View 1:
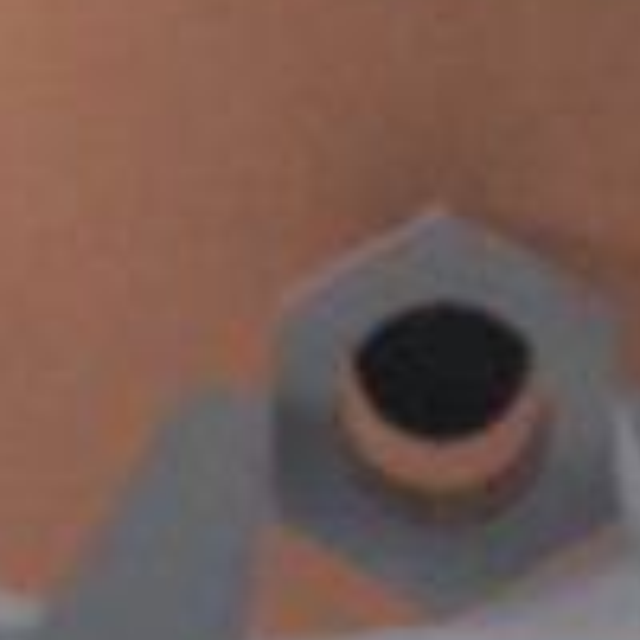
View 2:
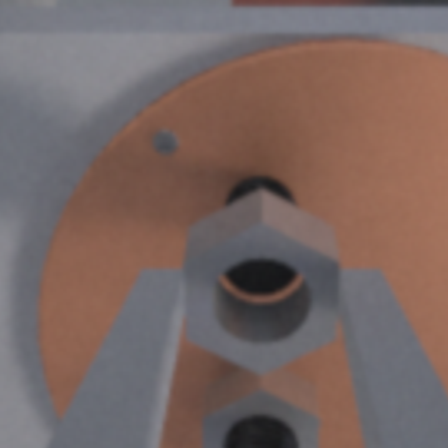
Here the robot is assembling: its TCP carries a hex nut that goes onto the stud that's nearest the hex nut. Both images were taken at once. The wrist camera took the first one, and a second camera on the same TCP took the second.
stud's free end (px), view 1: [441, 353]
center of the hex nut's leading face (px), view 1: [440, 383]
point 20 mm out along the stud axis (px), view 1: [447, 420]
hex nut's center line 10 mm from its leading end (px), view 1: [443, 406]
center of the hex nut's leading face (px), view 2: [261, 262]
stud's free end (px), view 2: [260, 260]
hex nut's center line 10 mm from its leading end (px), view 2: [261, 290]
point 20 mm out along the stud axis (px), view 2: [260, 310]
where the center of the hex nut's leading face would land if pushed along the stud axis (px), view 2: [261, 253]
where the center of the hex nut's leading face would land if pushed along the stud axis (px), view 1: [439, 371]

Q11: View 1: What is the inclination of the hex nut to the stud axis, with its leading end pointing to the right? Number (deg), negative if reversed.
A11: 0

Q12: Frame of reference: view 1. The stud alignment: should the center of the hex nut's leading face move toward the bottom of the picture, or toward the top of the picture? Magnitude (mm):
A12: up, 1.5 mm
